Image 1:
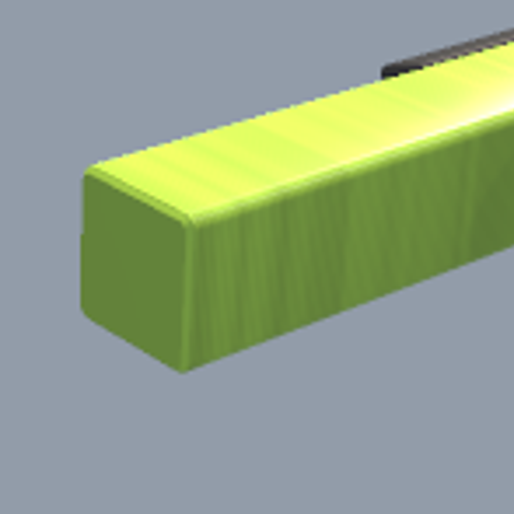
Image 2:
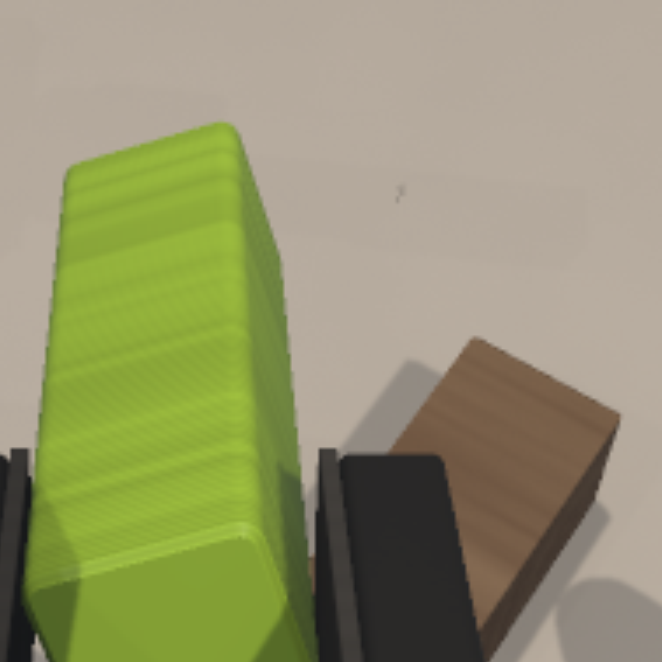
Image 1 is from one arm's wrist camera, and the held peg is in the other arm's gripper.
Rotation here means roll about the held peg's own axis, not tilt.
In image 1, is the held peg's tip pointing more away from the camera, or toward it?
toward
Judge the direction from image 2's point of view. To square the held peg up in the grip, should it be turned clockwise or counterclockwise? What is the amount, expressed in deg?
clockwise, 17.9 deg
